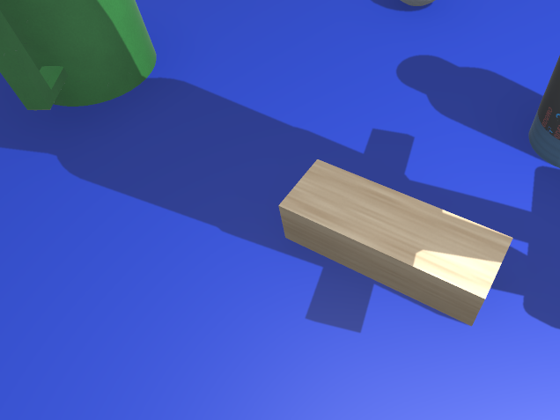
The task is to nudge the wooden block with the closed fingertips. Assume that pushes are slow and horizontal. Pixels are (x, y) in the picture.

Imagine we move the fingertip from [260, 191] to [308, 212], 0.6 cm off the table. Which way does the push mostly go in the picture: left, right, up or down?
right

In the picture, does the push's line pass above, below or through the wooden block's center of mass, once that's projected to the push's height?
Through it

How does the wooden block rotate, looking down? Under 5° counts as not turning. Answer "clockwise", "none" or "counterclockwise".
none
